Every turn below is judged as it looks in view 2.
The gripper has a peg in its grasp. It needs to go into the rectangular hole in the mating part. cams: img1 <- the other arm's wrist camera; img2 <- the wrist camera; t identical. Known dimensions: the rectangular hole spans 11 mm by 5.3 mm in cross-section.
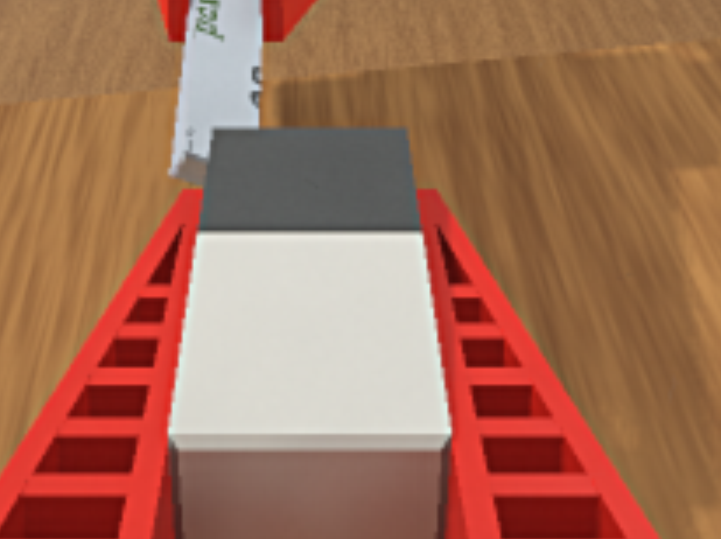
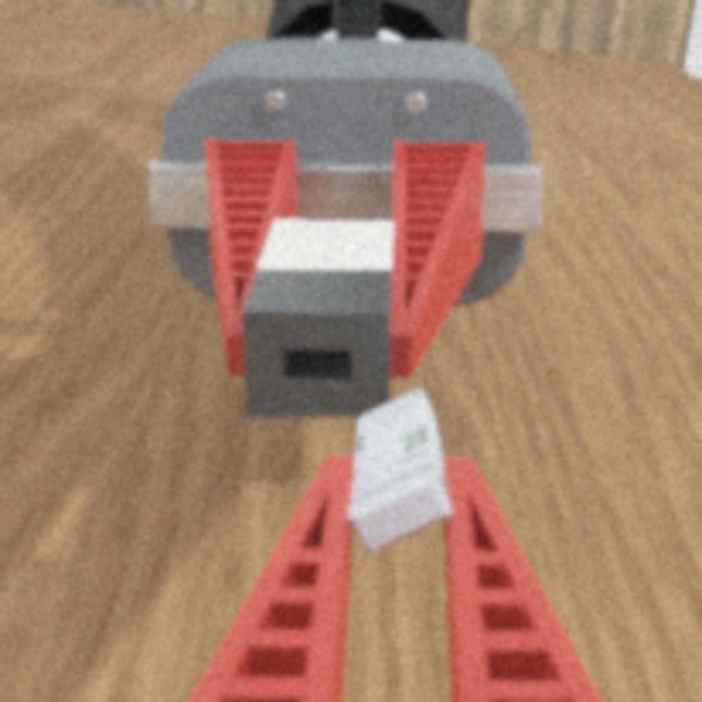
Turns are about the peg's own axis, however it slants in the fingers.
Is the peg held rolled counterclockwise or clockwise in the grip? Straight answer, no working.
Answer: counterclockwise
